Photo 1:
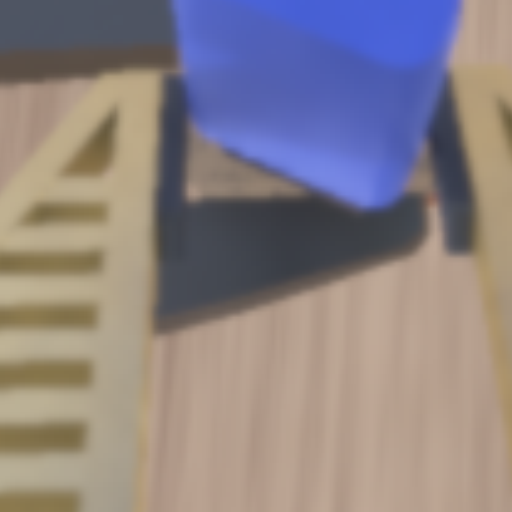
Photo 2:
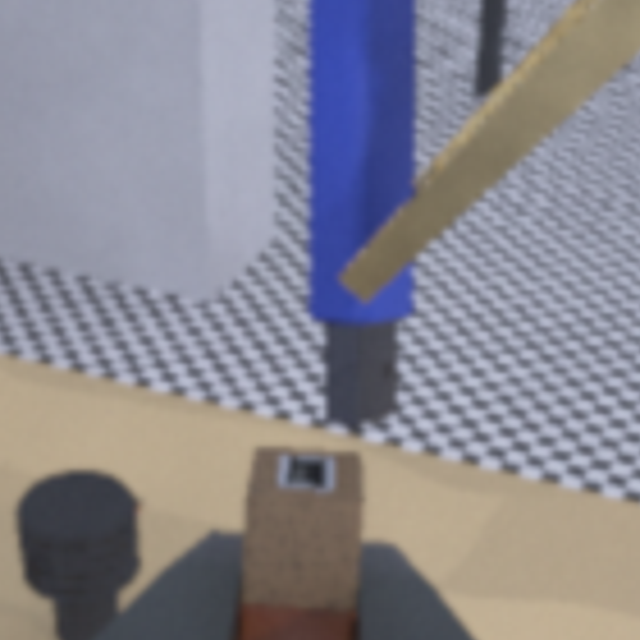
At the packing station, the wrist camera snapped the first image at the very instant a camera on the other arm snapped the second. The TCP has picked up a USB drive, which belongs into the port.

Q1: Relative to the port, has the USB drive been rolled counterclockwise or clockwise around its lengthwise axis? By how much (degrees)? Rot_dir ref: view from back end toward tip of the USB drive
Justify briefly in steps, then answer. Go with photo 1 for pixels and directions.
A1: Across its tip, its midline runs from x=232, y=128 to x=372, y=189
Matched to the port, that would run from x=226, y=160 to x=378, y=157
So it's rolled about 25° clockwise
So: Clockwise, 25 degrees
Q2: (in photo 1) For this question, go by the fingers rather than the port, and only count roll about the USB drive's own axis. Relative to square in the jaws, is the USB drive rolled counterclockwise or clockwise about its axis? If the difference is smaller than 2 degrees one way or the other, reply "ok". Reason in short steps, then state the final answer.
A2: Across its tip, its midline runs from x=232, y=128 to x=372, y=189
Square in the fingers, that would run from x=226, y=160 to x=378, y=157
So it's rolled about 25° clockwise
So: Clockwise
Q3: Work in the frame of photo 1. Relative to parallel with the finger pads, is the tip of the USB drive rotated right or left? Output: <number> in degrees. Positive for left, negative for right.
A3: 0
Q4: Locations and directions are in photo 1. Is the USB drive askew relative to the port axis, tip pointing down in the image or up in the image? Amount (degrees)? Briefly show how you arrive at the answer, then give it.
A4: Tip at x=302, y=158
30 mm back along its center line: x=310, y=64
If it were straight, that would be at x=267, y=96
The difference has a component of 31.8 px up in the image
At about 15.23 px/mm, that's 31.8 / 15.23 = 2.1 mm
Its back end leans asin(2.1 / 30) = 4° that way, so its tip points down in the image
So: Down, 4 degrees
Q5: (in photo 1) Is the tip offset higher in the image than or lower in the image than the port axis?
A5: Lower
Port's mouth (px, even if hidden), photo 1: x=306, y=95
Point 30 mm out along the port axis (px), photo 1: x=274, y=25
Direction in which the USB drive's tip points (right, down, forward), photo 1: [0.00, 0.40, 0.92]
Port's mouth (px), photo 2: x=307, y=472
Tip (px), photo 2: x=361, y=420
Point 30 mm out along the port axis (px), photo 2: x=324, y=219
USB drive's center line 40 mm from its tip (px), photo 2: x=363, y=71
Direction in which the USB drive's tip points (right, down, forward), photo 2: [0.00, 0.99, 0.16]
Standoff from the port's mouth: 6.8 mm
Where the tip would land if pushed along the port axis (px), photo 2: x=357, y=475
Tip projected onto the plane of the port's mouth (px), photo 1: x=308, y=170
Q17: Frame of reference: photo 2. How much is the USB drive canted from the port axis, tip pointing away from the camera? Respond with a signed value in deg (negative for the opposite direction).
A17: -5
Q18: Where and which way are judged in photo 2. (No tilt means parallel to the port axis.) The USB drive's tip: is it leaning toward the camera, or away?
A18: toward
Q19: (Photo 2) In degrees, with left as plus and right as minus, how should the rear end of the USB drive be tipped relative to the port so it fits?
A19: -4°
